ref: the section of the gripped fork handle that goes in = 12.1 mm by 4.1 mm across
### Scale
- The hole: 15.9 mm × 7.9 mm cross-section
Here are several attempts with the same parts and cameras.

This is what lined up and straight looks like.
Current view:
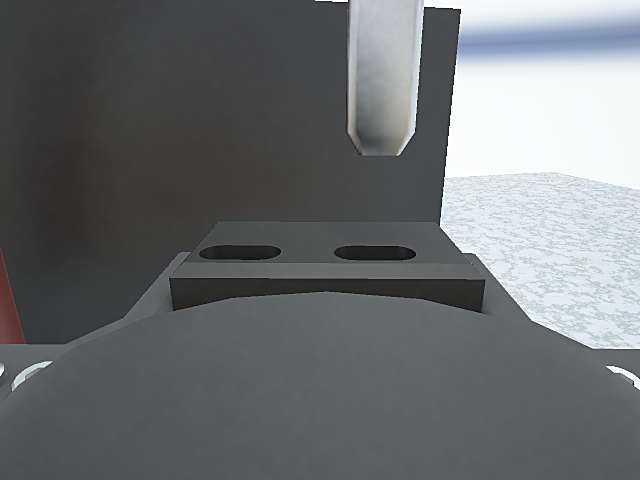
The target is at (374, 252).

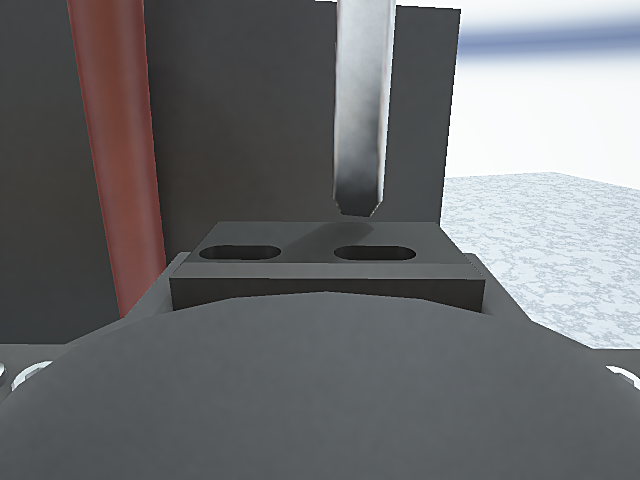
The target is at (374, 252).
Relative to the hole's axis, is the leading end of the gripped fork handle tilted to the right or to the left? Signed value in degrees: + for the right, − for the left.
-1.1
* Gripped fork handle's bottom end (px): (356, 214)

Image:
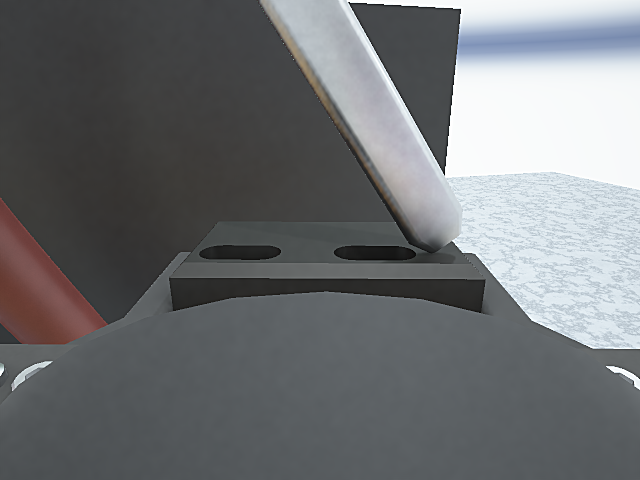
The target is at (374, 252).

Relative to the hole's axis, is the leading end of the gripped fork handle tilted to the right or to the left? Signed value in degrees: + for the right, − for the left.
32.0
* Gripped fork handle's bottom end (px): (444, 242)

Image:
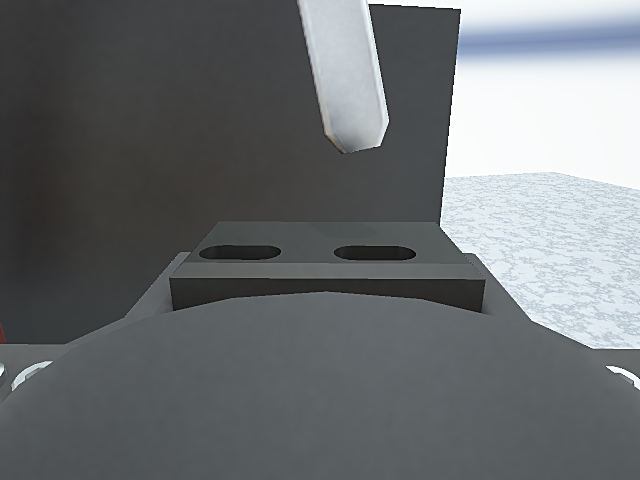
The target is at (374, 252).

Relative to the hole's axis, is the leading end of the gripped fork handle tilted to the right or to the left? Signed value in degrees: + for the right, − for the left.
13.0
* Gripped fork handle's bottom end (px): (360, 150)

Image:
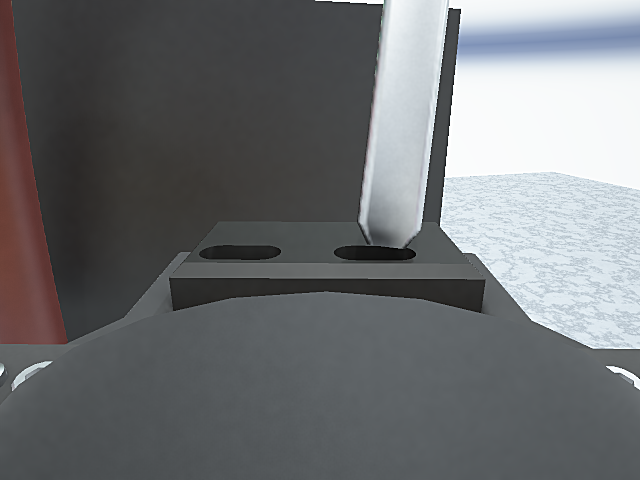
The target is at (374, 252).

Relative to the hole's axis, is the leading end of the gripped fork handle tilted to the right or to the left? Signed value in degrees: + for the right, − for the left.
-4.1
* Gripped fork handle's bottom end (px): (386, 246)

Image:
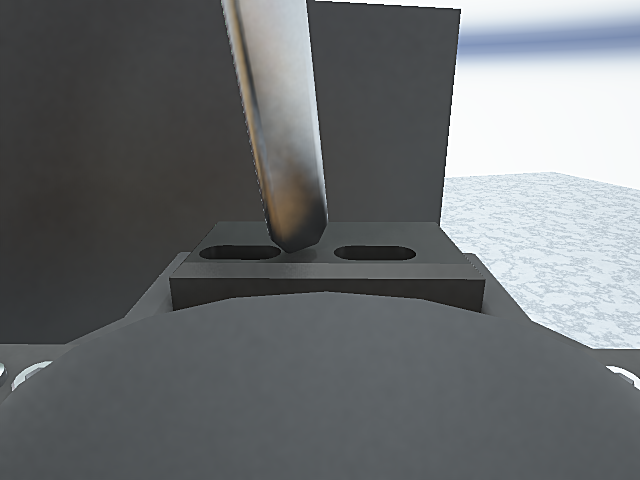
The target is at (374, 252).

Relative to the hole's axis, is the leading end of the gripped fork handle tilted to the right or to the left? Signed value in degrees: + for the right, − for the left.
4.8
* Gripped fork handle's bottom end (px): (301, 245)

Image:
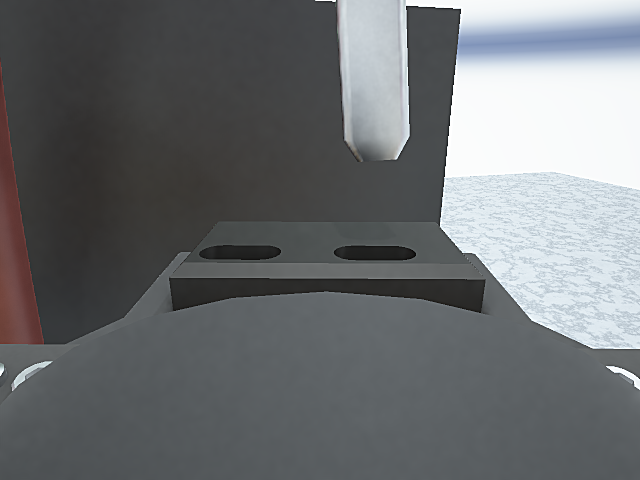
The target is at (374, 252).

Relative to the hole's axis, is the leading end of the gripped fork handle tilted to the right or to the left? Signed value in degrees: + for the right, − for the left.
4.9
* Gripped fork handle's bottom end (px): (377, 160)

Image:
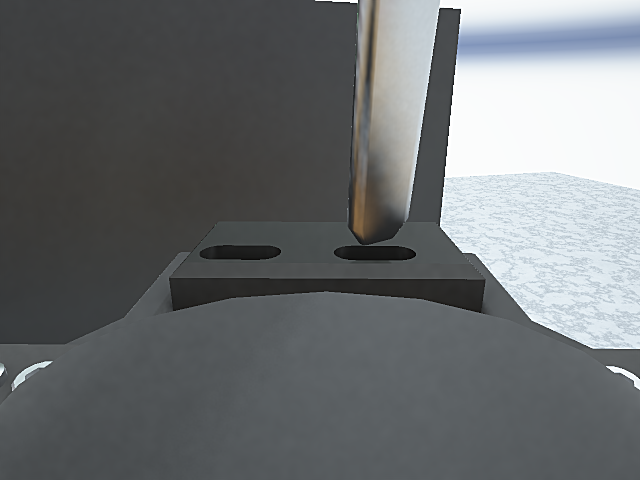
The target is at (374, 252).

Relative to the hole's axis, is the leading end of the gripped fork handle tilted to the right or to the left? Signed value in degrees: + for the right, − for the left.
-2.5
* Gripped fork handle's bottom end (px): (376, 238)
